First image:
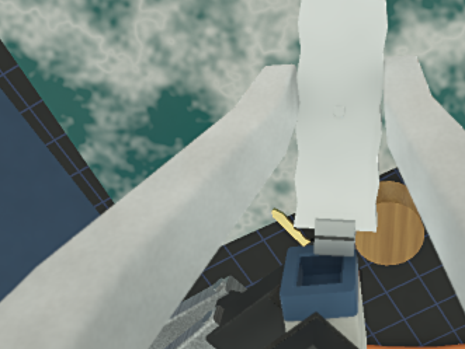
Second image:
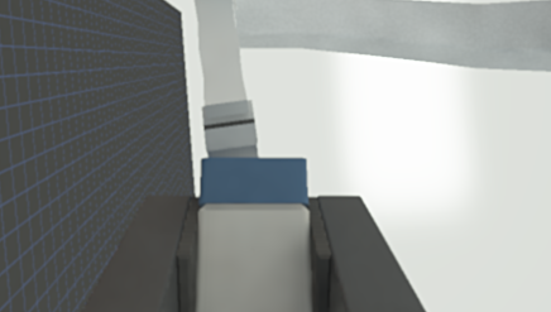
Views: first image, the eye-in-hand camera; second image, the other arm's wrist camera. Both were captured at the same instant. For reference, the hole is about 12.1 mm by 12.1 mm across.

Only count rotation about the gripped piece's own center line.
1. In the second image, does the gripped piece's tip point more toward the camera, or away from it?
Toward
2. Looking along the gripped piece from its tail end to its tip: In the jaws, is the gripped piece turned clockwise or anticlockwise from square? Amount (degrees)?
1° anticlockwise
